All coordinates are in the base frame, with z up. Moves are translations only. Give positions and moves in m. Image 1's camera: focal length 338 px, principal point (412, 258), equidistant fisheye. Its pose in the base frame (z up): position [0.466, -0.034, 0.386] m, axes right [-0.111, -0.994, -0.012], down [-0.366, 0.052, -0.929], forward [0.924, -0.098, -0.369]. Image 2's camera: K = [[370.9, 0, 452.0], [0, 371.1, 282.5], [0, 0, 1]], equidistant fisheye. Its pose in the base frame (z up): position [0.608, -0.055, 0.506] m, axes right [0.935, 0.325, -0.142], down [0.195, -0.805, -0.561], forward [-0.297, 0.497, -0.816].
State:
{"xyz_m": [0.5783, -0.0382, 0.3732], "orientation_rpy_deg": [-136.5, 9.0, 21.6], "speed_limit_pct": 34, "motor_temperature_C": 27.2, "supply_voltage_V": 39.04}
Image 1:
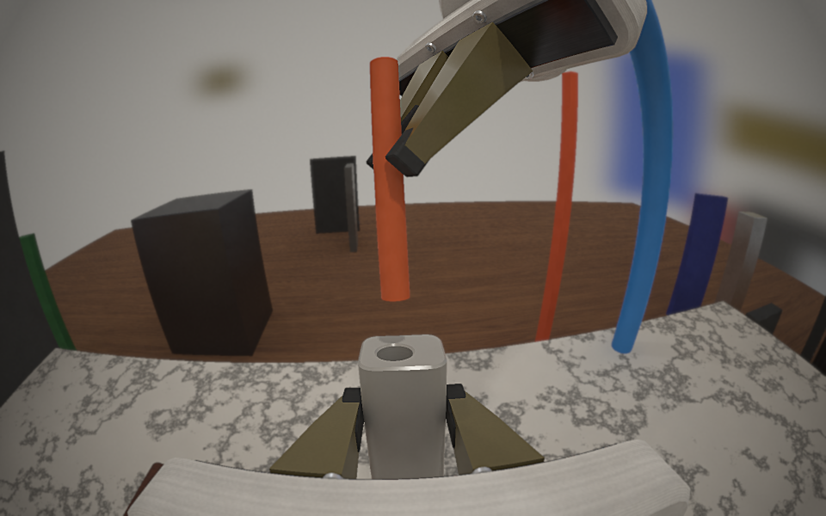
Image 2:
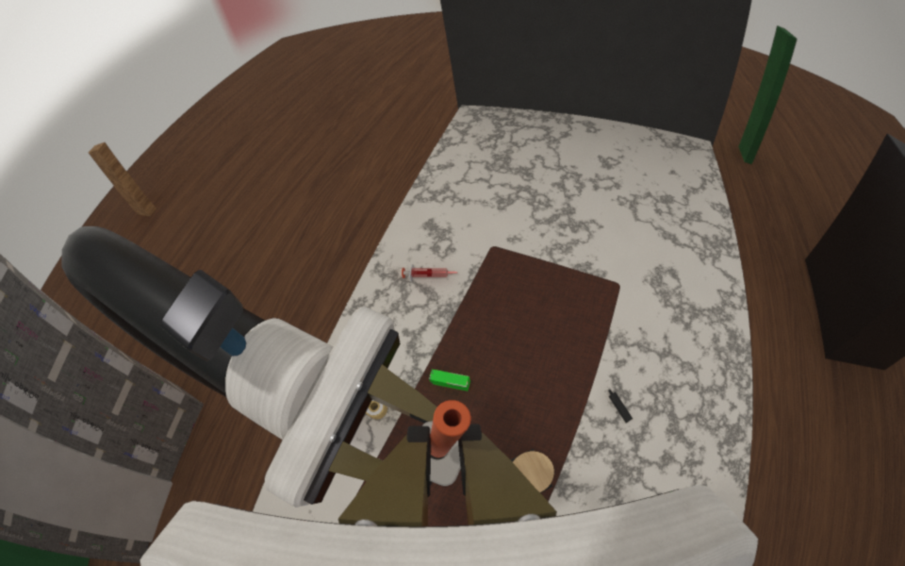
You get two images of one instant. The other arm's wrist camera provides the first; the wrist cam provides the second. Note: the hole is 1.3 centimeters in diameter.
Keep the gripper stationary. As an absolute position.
[0.5783, -0.0382, 0.3732]
